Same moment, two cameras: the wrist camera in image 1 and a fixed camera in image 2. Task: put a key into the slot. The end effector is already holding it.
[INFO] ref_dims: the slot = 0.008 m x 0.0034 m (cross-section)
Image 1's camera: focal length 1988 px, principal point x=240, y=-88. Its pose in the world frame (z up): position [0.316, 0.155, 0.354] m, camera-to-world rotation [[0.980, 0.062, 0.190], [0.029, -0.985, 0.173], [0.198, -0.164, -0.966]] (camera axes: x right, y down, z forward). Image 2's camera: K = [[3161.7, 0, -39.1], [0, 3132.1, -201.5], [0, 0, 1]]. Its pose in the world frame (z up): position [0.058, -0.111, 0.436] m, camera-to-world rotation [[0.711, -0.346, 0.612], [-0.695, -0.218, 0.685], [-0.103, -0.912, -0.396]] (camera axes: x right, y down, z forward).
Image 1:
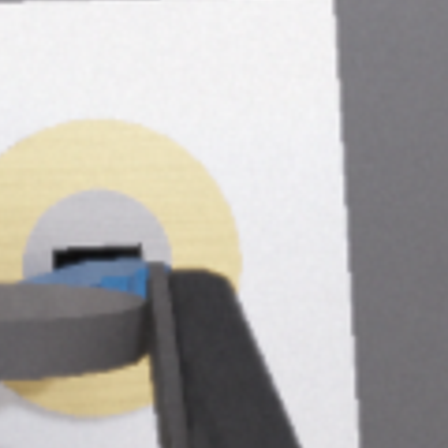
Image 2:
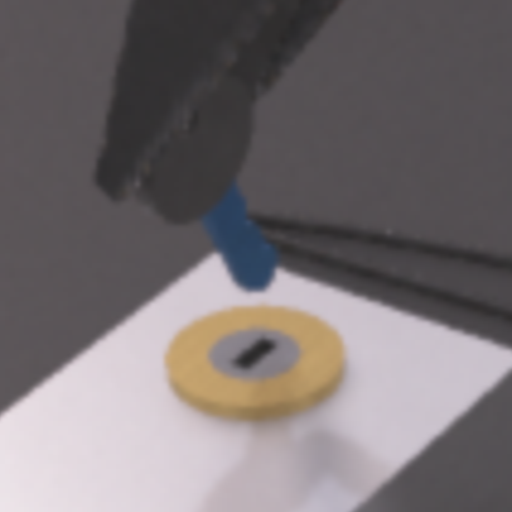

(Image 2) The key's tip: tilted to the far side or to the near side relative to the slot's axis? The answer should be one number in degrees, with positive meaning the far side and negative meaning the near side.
23.4
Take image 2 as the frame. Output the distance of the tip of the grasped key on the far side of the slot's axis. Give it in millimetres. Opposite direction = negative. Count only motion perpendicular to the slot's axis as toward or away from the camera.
1
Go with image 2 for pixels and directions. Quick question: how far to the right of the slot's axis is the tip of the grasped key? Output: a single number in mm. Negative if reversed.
2
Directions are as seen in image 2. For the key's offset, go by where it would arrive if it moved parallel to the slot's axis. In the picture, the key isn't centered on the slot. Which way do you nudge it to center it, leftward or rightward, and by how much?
Leftward, 2 mm
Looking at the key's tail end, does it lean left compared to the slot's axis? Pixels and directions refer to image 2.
yes
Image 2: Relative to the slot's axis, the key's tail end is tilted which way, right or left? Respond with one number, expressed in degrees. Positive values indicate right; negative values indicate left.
-13.4
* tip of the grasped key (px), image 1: x=141, y=276
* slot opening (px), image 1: x=98, y=265
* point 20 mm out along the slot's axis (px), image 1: x=130, y=267
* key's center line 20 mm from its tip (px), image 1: x=58, y=303
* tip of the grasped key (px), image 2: x=263, y=281
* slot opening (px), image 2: x=254, y=354
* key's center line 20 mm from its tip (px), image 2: x=223, y=204
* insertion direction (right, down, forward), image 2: [0.10, 0.91, 0.40]
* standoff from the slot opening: 12 mm
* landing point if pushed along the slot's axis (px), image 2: x=268, y=349
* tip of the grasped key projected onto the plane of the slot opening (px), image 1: x=122, y=274
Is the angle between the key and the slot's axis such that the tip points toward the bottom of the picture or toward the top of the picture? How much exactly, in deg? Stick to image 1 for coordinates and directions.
4.7° up
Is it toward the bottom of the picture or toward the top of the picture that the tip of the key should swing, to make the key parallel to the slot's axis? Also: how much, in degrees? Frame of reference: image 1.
4.7° down
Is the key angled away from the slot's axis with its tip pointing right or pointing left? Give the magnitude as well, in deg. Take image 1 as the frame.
26.3° right
